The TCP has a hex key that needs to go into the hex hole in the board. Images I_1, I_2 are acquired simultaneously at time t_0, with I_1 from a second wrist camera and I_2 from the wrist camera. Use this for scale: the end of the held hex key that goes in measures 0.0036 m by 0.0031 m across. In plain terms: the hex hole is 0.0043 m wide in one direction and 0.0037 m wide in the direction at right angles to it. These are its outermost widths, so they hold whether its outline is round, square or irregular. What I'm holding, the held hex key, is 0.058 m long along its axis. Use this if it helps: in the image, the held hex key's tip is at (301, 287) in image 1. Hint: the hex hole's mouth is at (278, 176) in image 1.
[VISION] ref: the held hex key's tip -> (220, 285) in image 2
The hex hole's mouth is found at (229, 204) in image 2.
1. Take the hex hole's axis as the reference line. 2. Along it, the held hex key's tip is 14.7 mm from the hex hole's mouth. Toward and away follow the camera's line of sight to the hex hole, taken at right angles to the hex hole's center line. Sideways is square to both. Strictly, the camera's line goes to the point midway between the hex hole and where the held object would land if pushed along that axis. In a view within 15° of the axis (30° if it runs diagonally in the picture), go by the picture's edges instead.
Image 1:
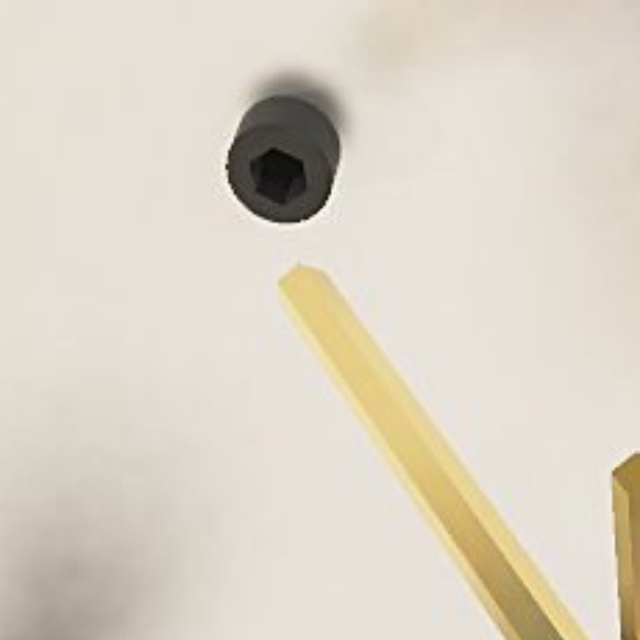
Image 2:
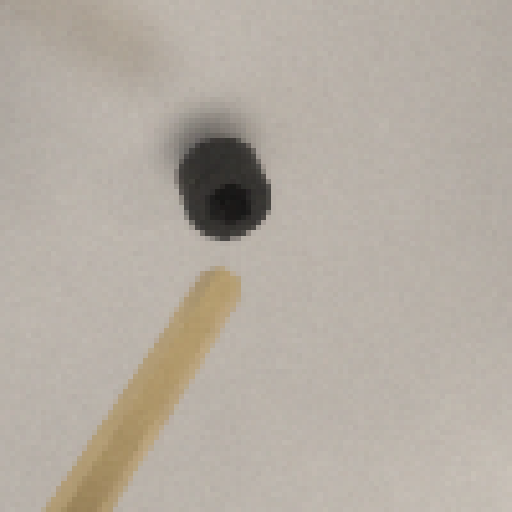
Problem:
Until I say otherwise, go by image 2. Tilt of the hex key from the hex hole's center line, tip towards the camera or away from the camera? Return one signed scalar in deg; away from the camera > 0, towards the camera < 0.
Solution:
11.8

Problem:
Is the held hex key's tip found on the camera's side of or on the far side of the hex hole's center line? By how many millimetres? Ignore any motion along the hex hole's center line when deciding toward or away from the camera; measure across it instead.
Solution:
Camera's side, 2.1 mm

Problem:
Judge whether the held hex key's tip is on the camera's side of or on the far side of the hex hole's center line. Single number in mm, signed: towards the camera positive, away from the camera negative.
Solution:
2.1

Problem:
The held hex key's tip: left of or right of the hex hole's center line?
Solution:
Left

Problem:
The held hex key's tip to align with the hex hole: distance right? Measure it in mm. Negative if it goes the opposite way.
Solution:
2.8

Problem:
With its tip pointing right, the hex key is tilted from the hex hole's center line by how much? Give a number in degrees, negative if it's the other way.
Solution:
22.2

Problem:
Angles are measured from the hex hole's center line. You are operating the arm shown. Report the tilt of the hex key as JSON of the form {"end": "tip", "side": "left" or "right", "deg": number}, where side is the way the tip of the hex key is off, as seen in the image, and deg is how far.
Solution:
{"end": "tip", "side": "right", "deg": 22.2}
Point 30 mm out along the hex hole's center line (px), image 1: (208, 388)
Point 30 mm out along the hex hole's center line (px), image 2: (302, 404)
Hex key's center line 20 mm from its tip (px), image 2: (141, 412)
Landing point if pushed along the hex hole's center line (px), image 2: (190, 195)
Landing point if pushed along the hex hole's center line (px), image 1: (329, 191)
